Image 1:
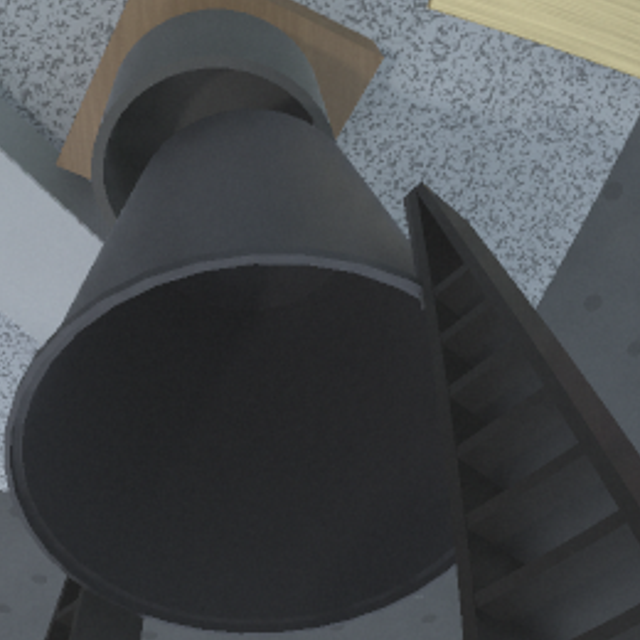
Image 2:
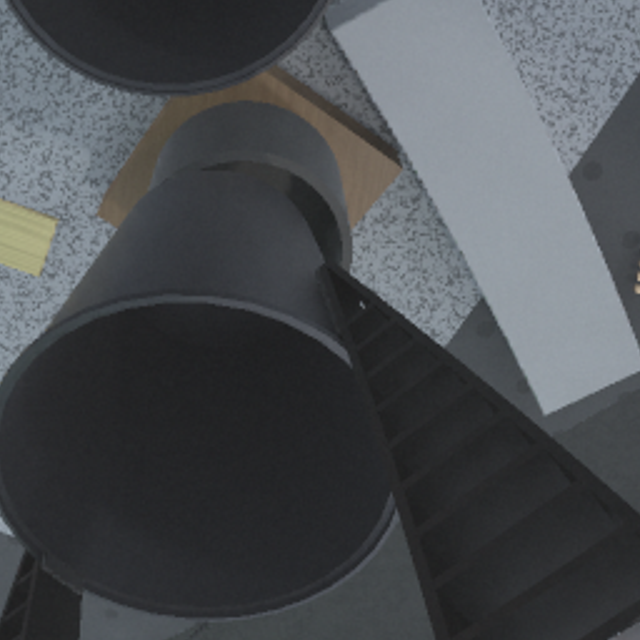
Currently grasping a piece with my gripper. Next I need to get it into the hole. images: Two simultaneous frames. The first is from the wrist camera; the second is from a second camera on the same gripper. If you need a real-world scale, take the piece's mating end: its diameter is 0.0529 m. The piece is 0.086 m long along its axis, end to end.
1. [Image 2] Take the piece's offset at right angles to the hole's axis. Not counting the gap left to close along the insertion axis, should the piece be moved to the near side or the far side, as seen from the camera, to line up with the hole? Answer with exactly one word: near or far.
far

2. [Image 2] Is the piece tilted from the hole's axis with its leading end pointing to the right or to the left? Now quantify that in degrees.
0°

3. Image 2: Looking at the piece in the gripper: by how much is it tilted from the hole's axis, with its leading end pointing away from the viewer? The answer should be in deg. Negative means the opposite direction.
0

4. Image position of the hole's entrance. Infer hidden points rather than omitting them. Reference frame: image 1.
[215, 174]

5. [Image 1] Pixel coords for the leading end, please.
[248, 216]

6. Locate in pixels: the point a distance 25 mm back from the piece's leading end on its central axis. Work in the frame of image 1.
[252, 272]

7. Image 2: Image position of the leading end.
[215, 263]

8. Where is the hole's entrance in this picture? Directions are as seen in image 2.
[244, 252]

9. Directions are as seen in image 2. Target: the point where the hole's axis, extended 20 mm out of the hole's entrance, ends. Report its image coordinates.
[242, 287]

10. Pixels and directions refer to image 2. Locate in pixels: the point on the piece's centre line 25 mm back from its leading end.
[210, 312]

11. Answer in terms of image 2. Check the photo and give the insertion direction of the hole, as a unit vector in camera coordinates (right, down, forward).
[0.07, -0.62, 0.78]

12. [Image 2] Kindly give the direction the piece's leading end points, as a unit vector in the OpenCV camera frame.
[0.07, -0.62, 0.78]

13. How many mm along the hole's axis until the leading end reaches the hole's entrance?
15.4 mm

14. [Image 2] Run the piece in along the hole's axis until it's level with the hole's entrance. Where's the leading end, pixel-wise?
[218, 237]

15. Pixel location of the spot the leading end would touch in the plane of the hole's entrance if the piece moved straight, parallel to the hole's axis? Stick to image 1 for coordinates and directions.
[246, 187]
